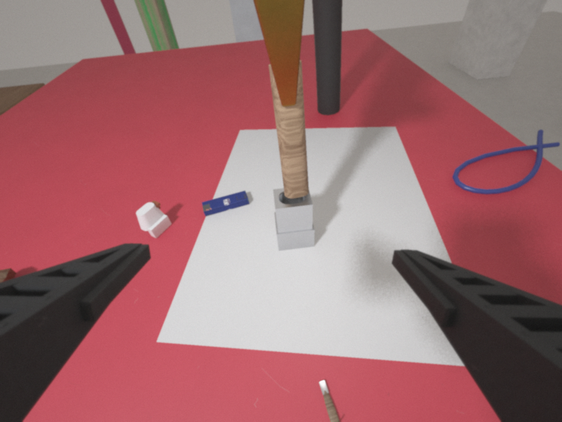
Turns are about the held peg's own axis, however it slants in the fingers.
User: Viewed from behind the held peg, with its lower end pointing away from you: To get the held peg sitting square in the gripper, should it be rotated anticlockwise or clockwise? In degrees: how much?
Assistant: 12° clockwise
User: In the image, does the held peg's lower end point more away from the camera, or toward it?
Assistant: away
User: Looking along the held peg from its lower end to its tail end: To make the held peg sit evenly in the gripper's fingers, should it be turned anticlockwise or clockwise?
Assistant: anticlockwise
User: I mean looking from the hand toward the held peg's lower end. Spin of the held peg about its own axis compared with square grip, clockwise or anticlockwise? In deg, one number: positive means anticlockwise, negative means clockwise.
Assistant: 12
